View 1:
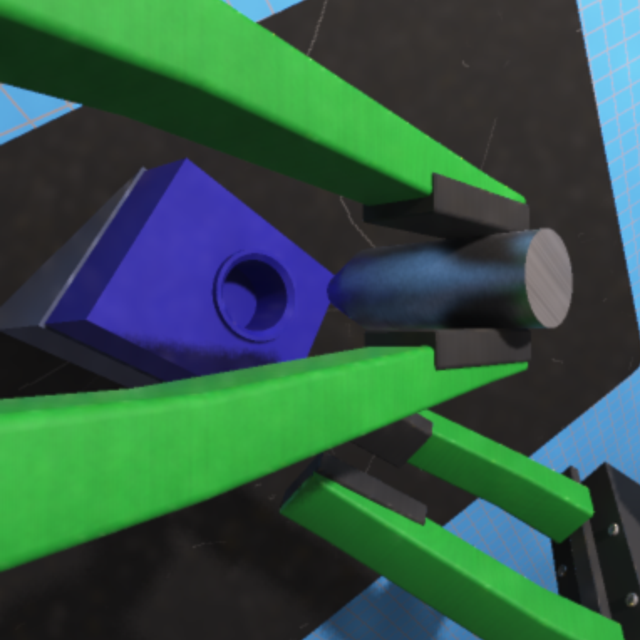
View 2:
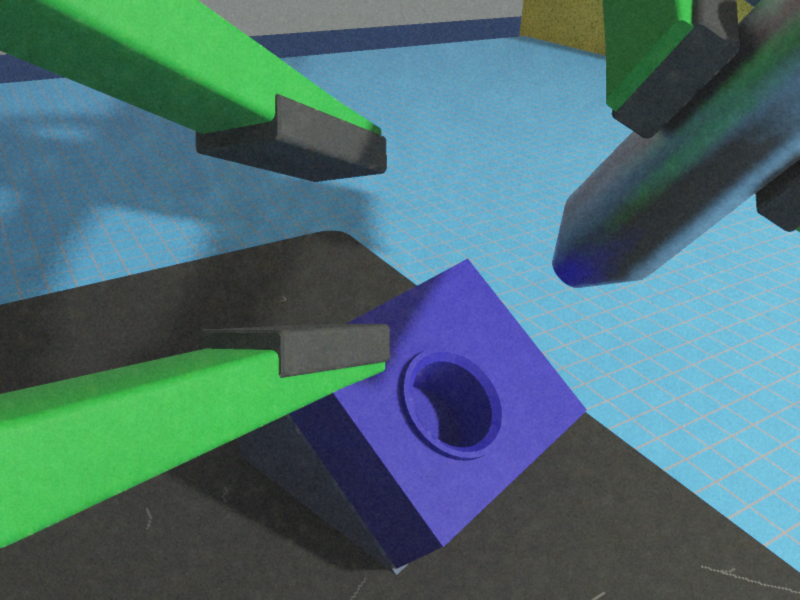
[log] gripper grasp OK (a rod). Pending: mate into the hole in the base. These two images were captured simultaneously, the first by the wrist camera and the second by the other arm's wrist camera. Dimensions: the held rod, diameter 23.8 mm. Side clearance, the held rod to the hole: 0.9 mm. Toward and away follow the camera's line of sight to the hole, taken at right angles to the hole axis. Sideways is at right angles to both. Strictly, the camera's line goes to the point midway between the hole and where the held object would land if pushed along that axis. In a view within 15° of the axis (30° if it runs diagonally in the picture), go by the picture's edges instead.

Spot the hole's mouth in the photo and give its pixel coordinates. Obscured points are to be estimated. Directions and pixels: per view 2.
(456, 400)

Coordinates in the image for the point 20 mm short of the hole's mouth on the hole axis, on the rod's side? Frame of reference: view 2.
(497, 368)

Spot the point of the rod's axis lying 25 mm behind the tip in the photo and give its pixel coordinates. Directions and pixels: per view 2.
(645, 202)

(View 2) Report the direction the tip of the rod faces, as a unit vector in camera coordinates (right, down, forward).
[-0.43, 0.51, 0.74]

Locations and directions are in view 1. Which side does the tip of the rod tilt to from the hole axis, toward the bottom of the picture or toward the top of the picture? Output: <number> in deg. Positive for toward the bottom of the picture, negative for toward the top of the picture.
-2

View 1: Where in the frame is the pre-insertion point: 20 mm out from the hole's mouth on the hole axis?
(298, 290)

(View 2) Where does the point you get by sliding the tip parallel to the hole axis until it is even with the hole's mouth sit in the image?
(455, 365)

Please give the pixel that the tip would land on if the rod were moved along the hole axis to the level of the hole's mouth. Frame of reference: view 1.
(233, 303)

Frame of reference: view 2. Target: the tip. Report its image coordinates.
(569, 270)

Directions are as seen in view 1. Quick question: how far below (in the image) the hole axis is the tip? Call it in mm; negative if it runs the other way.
2

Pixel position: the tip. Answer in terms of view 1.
(339, 292)

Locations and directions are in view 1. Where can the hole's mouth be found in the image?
(260, 294)

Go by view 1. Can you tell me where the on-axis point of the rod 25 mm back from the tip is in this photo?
(403, 287)

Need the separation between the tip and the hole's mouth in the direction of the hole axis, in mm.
51

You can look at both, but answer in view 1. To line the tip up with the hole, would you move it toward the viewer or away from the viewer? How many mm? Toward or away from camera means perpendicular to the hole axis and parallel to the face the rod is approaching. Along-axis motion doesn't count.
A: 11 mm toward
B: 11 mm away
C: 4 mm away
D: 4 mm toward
B
